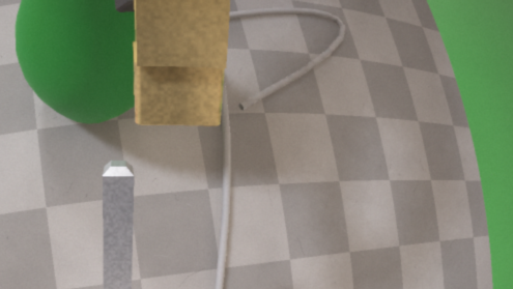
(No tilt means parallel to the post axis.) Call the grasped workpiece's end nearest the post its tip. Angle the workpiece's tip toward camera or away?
toward
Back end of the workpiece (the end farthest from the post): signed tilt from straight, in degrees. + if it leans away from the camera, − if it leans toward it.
-16°
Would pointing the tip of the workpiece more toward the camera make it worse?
No
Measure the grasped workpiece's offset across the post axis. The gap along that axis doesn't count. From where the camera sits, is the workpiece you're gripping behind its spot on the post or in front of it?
In front
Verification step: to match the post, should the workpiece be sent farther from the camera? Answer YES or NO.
YES
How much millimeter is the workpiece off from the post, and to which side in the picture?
10.2 mm to the right
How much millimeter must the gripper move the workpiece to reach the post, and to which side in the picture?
10.2 mm to the left
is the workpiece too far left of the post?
no
